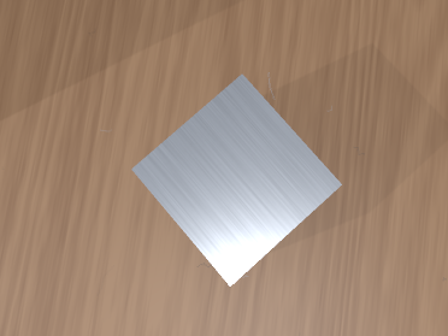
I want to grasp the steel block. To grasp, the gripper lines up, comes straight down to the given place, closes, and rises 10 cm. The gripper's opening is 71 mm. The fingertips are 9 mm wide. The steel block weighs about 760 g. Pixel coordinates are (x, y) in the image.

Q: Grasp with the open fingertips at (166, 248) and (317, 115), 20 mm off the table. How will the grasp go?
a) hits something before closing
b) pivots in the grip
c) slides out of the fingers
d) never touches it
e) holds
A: e
